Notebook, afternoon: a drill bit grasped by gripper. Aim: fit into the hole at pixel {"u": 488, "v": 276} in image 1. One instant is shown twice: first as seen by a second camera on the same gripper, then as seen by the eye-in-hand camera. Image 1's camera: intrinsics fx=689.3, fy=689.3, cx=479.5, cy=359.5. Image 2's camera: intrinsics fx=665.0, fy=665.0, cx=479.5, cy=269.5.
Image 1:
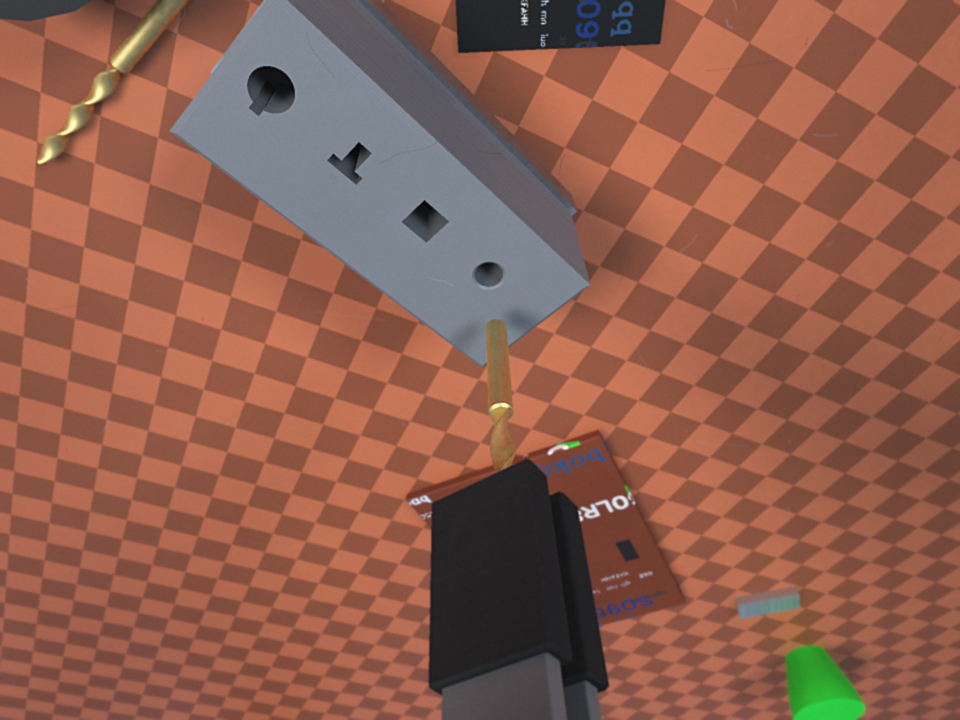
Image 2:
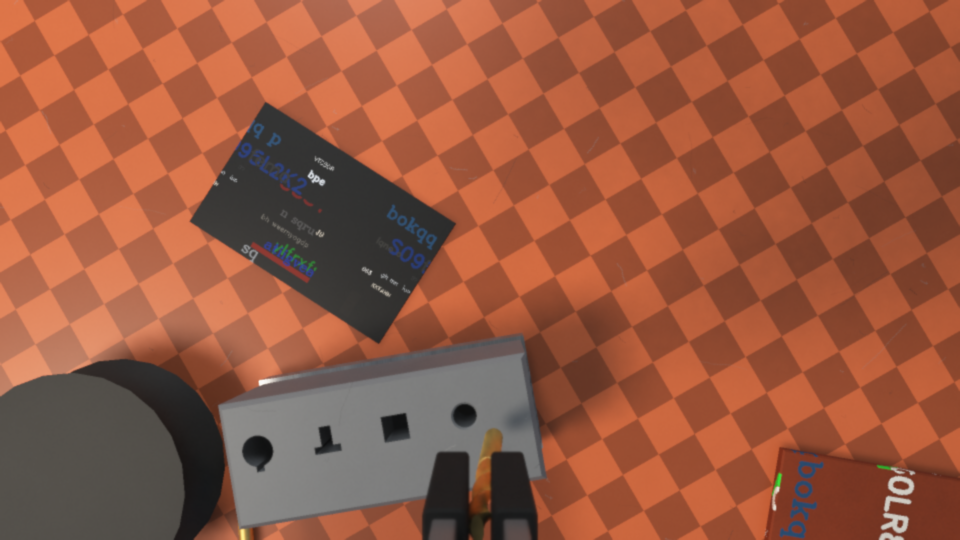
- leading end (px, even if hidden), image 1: (495, 326)
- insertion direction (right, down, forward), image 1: [-0.03, -0.64, 0.77]
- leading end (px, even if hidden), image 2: (493, 436)
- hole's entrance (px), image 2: (464, 416)
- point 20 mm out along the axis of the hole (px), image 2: (461, 431)
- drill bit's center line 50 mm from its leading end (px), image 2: (484, 492)
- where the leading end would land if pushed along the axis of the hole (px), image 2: (493, 430)
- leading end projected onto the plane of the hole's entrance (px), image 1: (494, 307)
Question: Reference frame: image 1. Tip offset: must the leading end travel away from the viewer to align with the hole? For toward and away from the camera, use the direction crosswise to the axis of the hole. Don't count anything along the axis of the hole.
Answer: no
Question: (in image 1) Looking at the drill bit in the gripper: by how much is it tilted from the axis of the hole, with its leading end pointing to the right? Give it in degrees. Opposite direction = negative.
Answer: +1
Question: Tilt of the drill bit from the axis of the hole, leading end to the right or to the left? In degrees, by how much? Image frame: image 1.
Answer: right, 1°
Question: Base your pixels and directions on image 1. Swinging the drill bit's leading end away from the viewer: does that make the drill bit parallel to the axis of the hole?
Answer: no
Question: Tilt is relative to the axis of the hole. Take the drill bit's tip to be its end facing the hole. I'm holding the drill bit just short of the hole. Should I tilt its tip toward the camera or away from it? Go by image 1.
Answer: Toward the camera.
